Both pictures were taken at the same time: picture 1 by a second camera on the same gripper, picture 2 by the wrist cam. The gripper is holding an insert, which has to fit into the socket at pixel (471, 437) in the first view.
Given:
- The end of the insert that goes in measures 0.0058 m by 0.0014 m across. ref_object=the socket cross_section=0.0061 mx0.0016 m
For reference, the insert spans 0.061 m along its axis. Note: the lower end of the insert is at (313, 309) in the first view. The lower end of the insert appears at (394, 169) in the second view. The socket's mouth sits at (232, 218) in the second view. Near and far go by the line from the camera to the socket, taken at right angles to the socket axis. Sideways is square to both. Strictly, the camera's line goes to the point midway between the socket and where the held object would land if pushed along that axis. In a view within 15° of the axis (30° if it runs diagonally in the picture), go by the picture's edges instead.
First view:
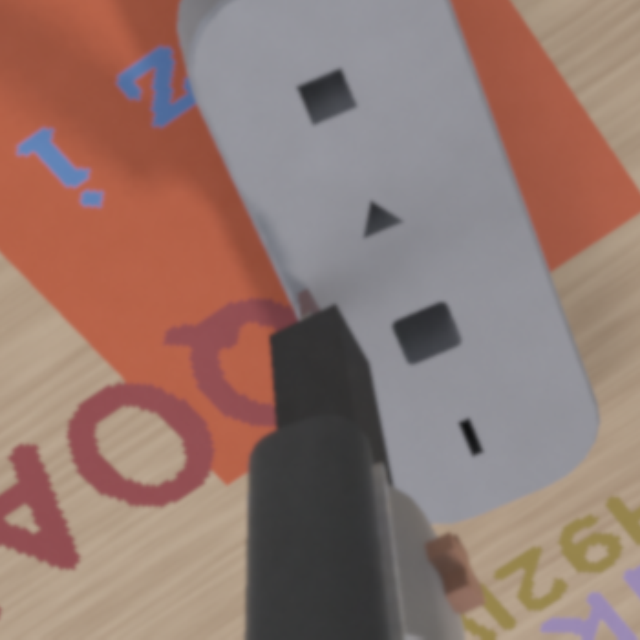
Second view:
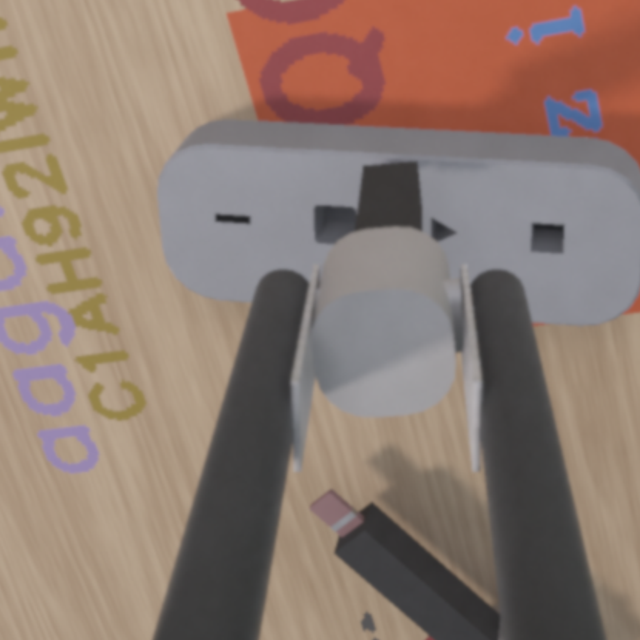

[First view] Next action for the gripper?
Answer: Tilt the insert's tail end 4 deg right and 7 deg to the far side, pivoting on its tip. Twist it 6 deg clockwise, as seen from its tail end. Shift the insert 12.2 mm right and 26.8 mm to the far side. Then push it straight in.
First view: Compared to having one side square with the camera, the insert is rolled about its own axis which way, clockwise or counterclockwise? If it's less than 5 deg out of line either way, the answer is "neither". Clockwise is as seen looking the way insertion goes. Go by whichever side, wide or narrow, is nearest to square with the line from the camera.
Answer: counterclockwise
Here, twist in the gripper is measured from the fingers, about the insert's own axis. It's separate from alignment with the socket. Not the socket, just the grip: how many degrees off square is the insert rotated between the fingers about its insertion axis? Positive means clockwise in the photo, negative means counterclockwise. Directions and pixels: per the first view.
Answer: -5°
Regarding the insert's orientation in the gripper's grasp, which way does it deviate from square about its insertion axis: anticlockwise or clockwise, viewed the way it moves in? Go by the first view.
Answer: Anticlockwise
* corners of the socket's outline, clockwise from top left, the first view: (457, 422), (469, 417), (484, 452), (472, 457)
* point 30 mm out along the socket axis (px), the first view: (552, 629)
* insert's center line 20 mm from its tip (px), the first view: (327, 409)
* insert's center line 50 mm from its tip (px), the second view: (386, 309)
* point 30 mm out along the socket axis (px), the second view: (176, 310)
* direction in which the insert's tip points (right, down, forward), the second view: [0.01, -0.33, 0.94]
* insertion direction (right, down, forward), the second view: [0.14, -0.40, 0.91]
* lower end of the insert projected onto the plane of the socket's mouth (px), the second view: (394, 167)
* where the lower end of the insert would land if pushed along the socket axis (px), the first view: (313, 306)
